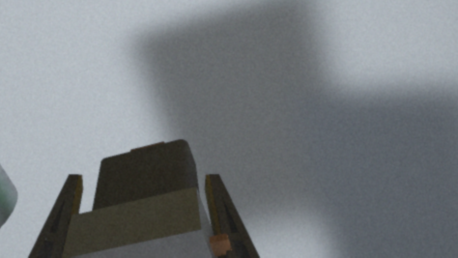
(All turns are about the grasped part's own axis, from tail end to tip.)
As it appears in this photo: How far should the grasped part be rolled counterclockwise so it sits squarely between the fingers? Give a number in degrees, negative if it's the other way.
-19
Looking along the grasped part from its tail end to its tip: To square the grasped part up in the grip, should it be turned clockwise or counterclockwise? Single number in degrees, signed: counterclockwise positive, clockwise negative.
-19
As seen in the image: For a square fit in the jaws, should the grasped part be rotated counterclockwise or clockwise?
Clockwise
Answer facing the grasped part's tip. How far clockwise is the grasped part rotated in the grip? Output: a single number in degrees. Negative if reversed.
+19
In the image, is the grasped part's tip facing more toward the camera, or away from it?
Away
